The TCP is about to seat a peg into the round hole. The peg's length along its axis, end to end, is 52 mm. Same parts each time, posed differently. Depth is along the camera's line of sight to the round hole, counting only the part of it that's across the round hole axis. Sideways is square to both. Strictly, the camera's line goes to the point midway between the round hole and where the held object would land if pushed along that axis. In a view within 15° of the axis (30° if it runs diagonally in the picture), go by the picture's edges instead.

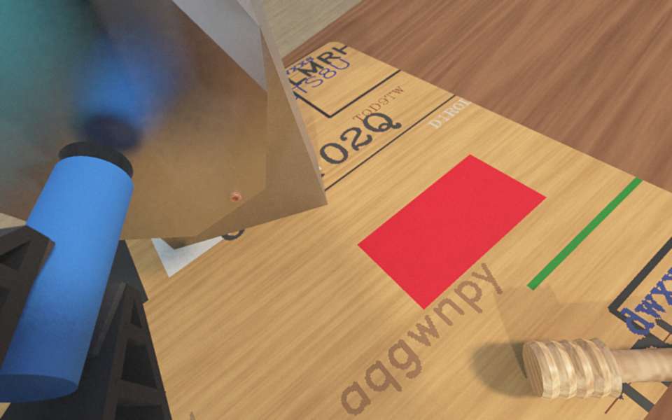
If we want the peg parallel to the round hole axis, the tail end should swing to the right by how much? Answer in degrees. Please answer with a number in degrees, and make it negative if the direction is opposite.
1
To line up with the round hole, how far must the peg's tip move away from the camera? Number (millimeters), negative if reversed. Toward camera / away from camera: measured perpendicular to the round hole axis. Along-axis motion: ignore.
4.7
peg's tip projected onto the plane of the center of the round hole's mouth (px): [103, 157]
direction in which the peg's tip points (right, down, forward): [-0.17, -0.77, 0.61]

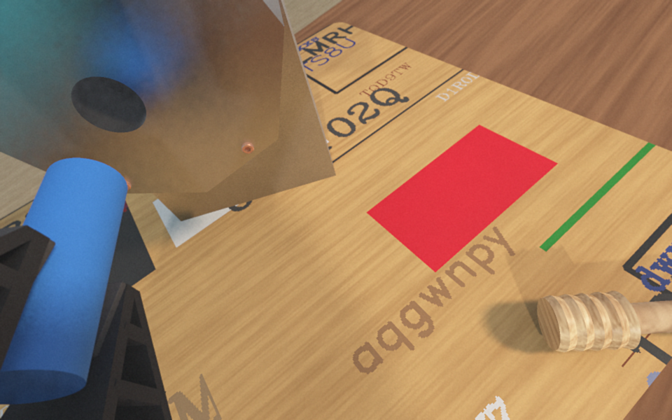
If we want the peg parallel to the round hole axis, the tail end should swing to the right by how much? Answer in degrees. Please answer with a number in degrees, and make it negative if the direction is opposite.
-1
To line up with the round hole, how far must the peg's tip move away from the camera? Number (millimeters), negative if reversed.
-10.6
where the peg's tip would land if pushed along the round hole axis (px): [106, 133]
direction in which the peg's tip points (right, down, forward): [-0.23, -0.76, 0.61]

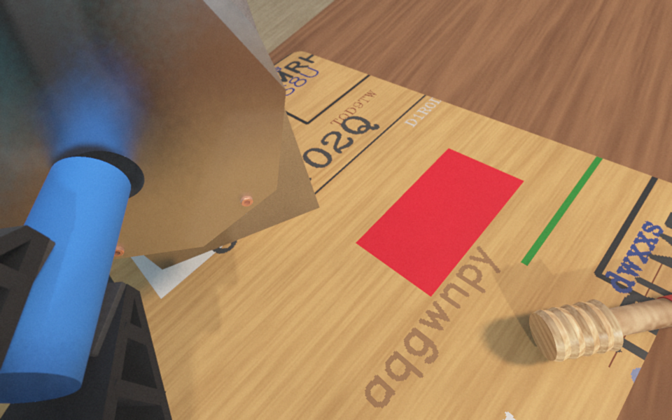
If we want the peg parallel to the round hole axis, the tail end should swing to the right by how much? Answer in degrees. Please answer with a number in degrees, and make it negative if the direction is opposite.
6
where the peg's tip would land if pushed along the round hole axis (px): [93, 177]
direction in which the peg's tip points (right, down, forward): [-0.19, -0.77, 0.61]

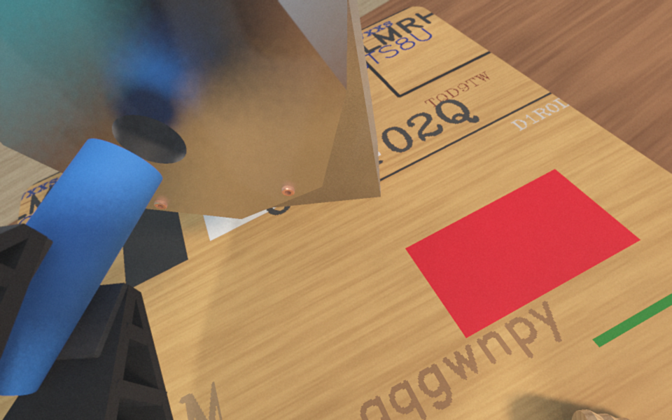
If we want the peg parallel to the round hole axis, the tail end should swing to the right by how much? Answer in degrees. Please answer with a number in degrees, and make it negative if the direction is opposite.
7
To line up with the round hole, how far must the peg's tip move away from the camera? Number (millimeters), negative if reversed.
0.5
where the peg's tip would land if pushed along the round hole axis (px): [138, 135]
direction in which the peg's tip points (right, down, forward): [0.30, -0.88, 0.38]

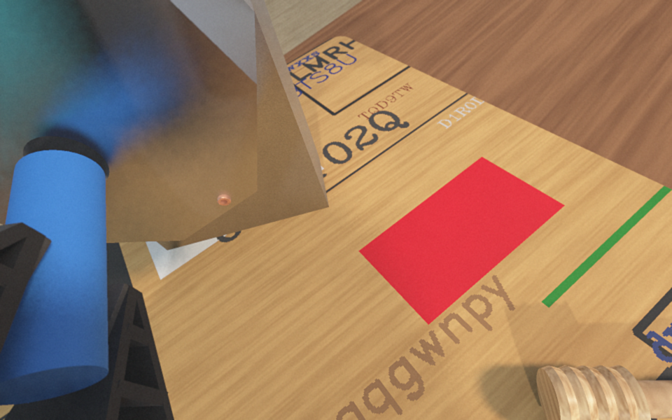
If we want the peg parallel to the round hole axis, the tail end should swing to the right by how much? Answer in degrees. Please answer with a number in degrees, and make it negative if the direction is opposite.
-12
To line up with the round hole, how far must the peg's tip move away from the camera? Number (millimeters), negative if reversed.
0.0
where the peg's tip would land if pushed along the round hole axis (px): [68, 164]
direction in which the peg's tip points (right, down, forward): [-0.35, -0.80, 0.49]

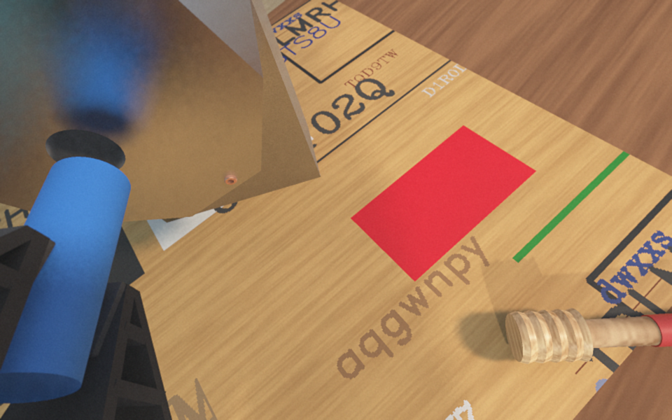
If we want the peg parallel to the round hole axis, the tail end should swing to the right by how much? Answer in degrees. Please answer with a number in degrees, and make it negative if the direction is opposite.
5
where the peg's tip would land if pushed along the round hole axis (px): [97, 152]
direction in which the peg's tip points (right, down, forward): [-0.19, -0.77, 0.61]

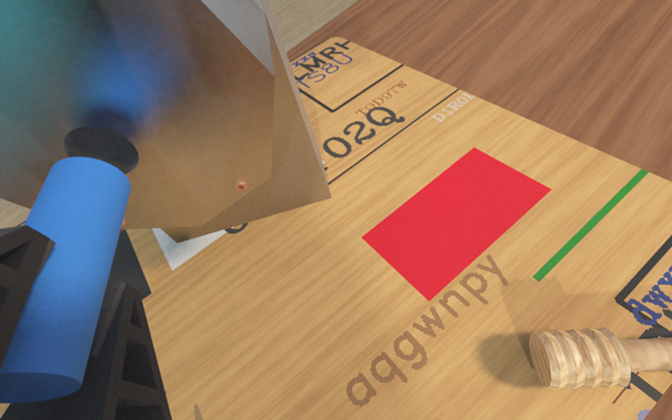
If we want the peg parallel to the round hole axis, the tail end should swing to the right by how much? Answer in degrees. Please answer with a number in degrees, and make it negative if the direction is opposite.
0
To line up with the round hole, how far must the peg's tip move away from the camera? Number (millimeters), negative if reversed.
0.0
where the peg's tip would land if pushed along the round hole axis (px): [102, 152]
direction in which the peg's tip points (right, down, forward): [-0.19, -0.77, 0.61]

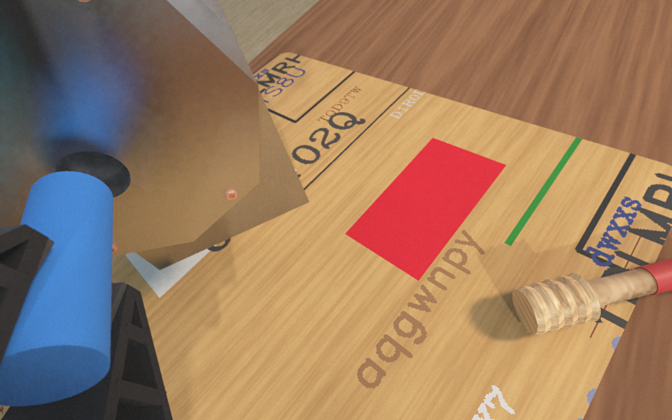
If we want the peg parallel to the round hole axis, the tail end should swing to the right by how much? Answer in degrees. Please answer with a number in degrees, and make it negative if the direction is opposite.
0
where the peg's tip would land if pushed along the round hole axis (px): [77, 177]
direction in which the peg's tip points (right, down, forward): [-0.42, -0.63, 0.65]
